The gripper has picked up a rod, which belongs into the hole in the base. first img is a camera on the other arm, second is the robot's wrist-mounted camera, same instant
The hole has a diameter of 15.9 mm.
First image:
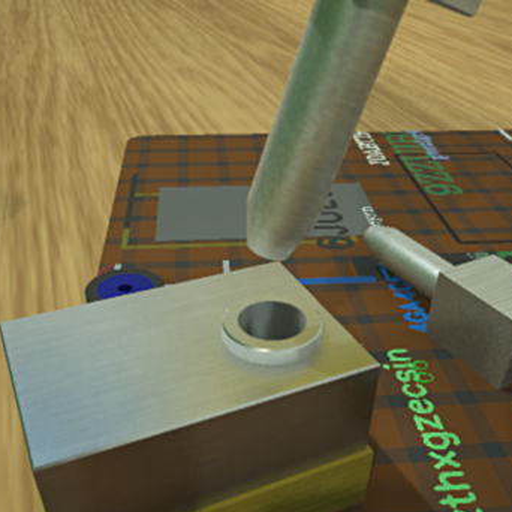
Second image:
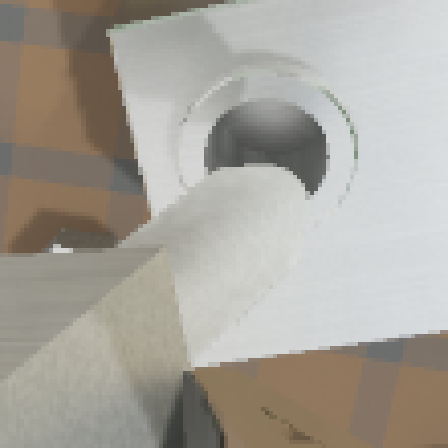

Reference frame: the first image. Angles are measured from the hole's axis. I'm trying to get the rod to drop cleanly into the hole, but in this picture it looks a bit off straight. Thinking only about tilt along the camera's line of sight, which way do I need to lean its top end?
Toward the camera
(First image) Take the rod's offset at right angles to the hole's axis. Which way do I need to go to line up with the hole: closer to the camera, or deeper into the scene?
Deeper into the scene.
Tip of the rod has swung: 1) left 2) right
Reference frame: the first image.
1
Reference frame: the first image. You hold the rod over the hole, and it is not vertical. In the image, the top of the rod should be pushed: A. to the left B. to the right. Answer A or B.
A
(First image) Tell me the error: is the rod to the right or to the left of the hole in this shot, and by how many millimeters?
To the left, 1.5 millimeters
